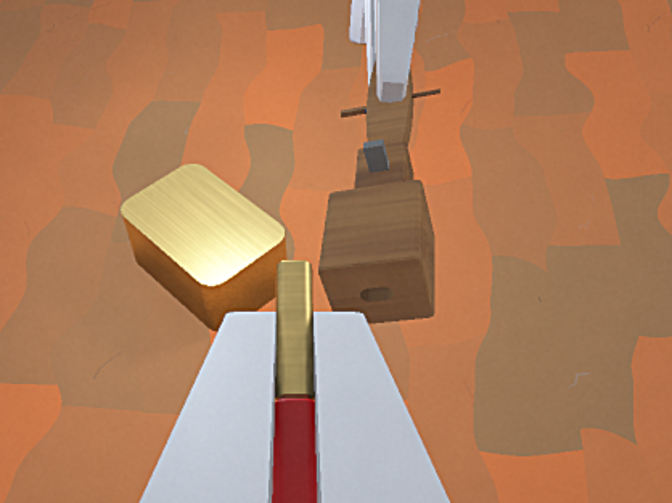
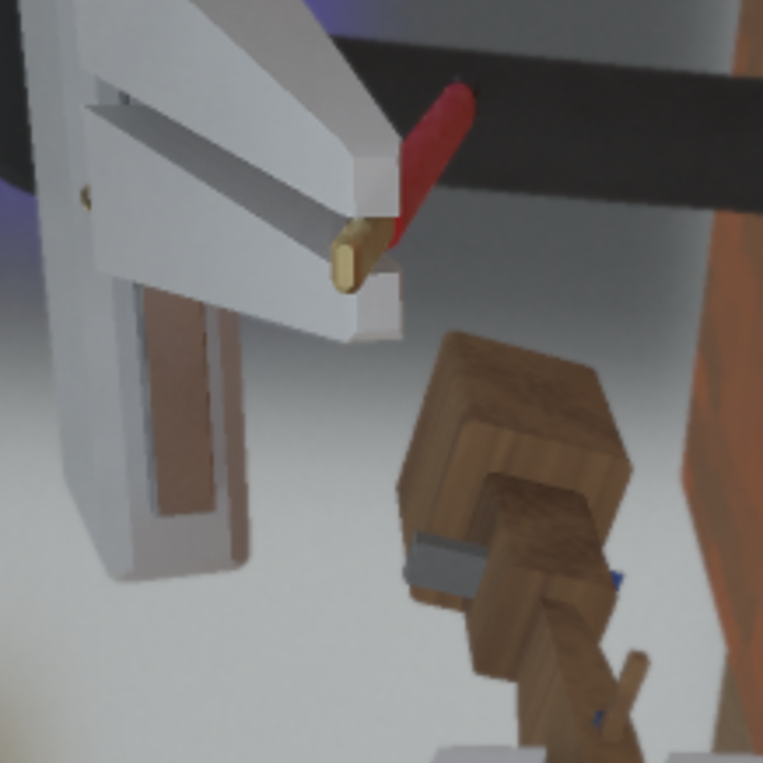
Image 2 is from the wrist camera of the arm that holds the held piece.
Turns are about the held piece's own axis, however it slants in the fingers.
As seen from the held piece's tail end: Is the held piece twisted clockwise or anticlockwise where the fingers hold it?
clockwise

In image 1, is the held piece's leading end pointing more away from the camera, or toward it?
toward

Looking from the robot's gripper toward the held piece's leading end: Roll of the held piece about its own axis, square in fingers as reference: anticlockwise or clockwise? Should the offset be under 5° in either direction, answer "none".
clockwise

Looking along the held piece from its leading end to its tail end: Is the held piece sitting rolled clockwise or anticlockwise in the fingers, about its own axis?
anticlockwise

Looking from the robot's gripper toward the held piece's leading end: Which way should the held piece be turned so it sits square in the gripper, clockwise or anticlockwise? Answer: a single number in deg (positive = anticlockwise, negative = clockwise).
17.7

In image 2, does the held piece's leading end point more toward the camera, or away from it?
away
